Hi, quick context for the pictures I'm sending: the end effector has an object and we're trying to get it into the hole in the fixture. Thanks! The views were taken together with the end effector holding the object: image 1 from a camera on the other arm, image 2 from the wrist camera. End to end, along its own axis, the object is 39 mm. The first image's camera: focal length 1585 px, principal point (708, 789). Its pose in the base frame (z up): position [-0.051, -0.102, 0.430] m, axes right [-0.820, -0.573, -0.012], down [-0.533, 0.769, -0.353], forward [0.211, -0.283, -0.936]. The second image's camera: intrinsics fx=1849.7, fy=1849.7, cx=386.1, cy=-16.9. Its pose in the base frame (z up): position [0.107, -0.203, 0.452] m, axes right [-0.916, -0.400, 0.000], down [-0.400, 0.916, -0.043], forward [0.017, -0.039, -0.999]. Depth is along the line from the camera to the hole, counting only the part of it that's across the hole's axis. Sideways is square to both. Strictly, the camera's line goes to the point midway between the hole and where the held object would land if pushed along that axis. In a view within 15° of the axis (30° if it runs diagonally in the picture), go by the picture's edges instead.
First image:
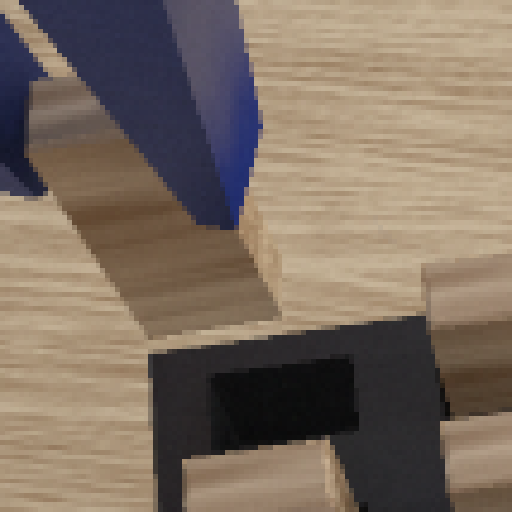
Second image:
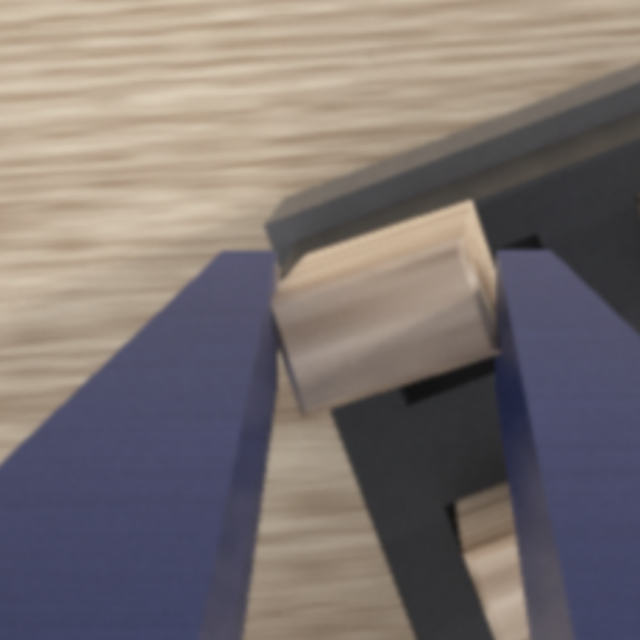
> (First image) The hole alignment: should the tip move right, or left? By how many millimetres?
right, 2.3 mm
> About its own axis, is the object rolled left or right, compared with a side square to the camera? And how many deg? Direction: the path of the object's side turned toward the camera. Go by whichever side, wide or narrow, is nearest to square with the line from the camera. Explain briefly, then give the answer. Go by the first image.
Across its tip, its midline runs from (156, 309) to (278, 289)
Square to the camera, that would run from (161, 328) to (273, 270)
So it's rolled about 23° left
=> left, 23°
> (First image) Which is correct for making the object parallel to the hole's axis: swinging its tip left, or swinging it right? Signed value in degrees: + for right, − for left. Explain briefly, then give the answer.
Tip at (217, 299)
30 mm back along its center line: (131, 151)
If it were straight, that would be at (147, 149)
The difference has a component of 14.9 px left
At about 7.88 px/mm, that's 14.9 / 7.88 = 1.9 mm
Its tail end leans asin(1.9 / 30) = 4° that way, so its tip points right
=> -4
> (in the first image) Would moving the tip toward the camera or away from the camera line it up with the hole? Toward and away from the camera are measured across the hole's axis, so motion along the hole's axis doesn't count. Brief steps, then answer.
Tip at (217, 299), hole at (282, 403)
Gap along the axis ≈ 13.7 mm
Pushed straight in, it lands at (244, 356)
Its miss has a component of 57.6 px away from the camera
Scale that way ≈ 5.42 px/mm
Offset = 57.6 / 5.42 = 10.6 mm
=> toward
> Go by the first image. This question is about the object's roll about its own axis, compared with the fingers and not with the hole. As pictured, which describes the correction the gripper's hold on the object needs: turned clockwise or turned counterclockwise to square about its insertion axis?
It needs to be turned clockwise.
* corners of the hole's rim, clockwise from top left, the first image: (206, 375), (351, 354), (359, 431), (211, 452)
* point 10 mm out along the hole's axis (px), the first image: (264, 363)
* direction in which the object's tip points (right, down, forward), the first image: [0.08, 0.35, 0.93]
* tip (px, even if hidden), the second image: (404, 274)
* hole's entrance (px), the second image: (471, 319)
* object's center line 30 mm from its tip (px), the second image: (387, 314)
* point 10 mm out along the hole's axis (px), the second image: (475, 331)
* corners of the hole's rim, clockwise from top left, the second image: (365, 298), (537, 233), (578, 341), (406, 406)
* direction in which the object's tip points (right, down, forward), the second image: [0.07, 0.03, 1.00]
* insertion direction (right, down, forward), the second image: [0.00, 0.04, 1.00]
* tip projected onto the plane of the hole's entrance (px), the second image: (403, 261)
